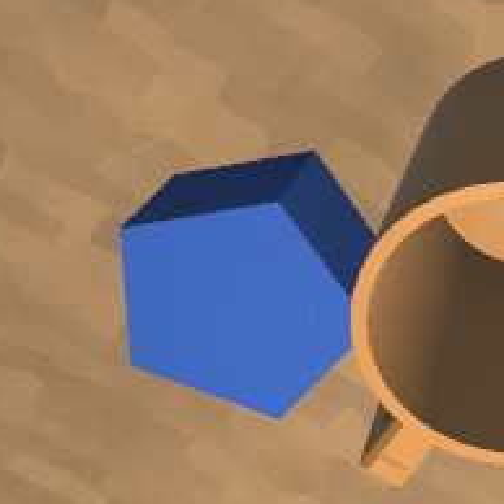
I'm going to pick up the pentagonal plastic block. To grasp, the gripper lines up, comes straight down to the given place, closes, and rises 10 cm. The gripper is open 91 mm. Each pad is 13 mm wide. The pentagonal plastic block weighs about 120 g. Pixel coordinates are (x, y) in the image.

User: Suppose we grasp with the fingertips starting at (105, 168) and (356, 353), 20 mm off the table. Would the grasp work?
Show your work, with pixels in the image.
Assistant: Way in: clear.
The fingers overlap it by 19 mm from their tips.
Width at the pads: 69 mm
Once gripped, the pads press on it head-on.
Weight: about 120 g
Center of mass: (257, 279), 3 mm horizontally from the middle of where it's gripped
The pads can hold that.
Answer: Yes
